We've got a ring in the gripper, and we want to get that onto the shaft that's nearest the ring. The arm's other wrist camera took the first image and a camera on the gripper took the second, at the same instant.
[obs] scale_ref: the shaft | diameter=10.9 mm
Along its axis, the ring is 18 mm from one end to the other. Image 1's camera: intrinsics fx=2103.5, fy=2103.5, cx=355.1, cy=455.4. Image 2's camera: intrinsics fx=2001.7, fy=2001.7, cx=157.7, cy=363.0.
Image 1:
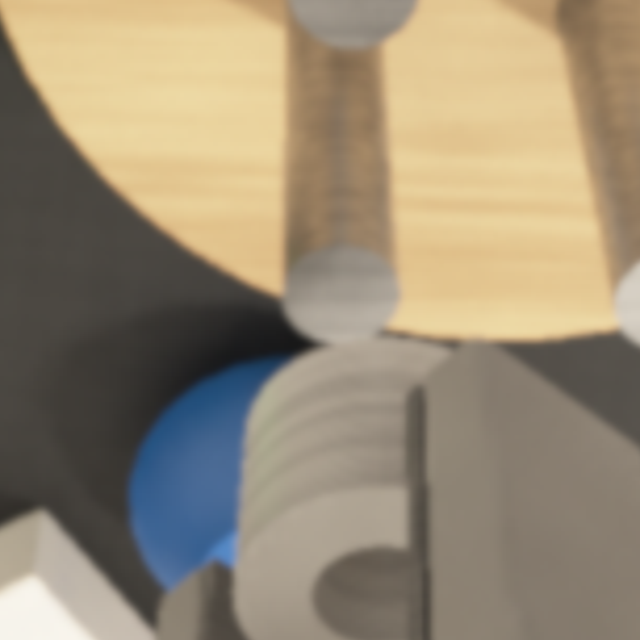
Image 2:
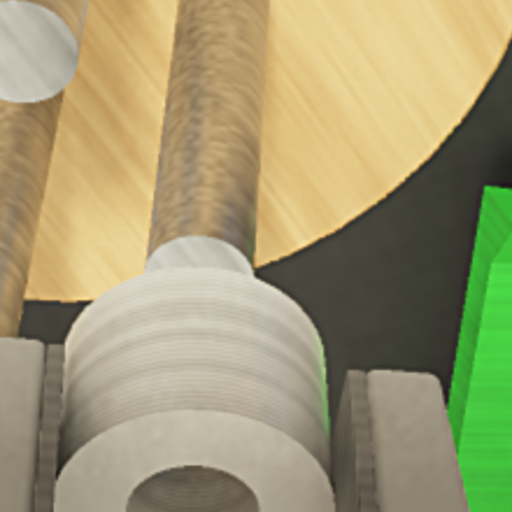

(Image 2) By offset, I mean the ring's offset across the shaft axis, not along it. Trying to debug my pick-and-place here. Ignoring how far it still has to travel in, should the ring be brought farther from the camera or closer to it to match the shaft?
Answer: Farther

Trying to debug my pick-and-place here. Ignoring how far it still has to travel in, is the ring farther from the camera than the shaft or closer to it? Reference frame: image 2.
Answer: Closer

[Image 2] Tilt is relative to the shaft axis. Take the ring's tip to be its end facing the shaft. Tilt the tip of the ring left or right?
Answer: Right

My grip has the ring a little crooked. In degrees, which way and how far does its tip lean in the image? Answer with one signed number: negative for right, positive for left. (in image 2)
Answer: 3°
